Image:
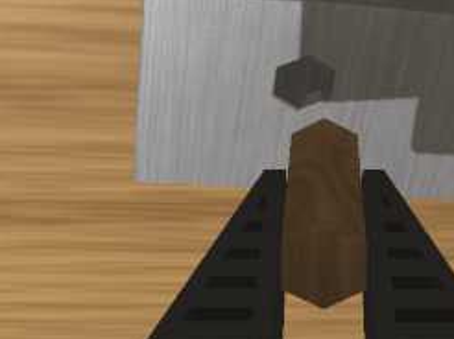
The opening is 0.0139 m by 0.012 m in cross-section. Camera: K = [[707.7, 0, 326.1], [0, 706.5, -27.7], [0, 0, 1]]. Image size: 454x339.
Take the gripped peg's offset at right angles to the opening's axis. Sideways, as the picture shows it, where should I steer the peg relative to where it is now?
Further left
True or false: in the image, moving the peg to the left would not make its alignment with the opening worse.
True
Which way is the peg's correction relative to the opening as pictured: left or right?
Left
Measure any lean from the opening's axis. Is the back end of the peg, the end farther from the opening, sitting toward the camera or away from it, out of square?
Toward the camera
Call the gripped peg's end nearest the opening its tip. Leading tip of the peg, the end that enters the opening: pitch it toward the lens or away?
Toward the lens
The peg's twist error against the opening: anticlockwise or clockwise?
The twist error is anticlockwise.
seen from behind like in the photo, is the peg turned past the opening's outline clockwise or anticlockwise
anticlockwise
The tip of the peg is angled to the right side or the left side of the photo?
It is angled to the right side.
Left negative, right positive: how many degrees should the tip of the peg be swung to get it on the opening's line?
-4°
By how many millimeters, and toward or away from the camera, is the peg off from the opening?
3 mm toward the camera.
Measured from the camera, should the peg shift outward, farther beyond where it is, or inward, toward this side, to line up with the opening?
Outward
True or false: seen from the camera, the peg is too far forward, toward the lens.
True
